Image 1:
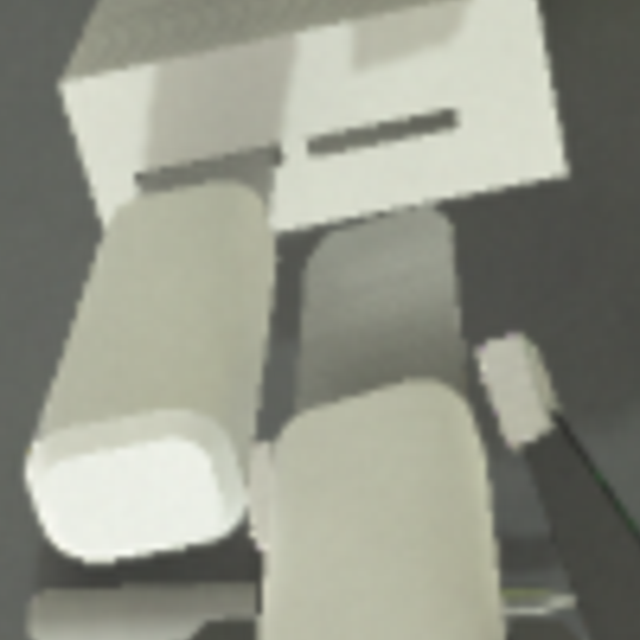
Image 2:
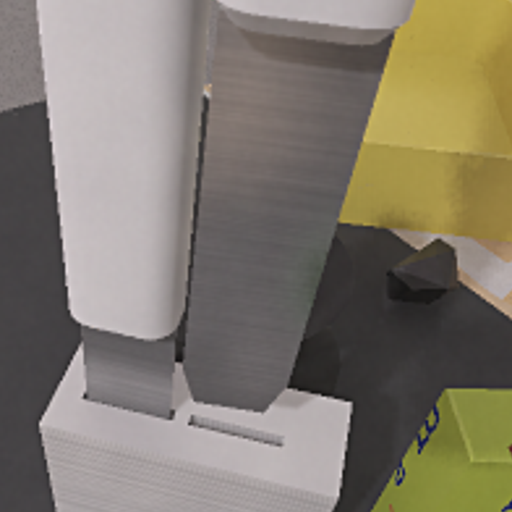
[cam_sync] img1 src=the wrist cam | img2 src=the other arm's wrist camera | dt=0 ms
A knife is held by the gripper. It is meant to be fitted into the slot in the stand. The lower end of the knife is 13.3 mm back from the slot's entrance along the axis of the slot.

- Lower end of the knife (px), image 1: [377, 220]
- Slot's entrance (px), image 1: [382, 133]
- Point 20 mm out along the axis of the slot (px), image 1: [382, 190]
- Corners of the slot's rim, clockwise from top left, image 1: [305, 138], [455, 107], [459, 128], [310, 159]
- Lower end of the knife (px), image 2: [228, 406]
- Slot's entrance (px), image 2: [236, 430]
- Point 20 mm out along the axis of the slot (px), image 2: [251, 357]
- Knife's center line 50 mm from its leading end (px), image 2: [289, 105]
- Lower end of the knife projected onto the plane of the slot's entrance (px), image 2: [220, 451]
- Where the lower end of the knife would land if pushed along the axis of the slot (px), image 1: [378, 181]
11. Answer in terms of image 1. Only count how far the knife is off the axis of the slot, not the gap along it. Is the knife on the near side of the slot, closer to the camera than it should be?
No
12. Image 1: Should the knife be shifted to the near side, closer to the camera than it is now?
Yes
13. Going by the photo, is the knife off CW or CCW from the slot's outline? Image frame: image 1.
It's off 6° CCW.
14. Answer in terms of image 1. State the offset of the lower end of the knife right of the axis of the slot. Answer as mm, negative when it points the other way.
-1
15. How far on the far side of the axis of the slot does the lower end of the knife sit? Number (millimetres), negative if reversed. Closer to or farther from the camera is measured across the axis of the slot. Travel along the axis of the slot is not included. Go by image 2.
-6
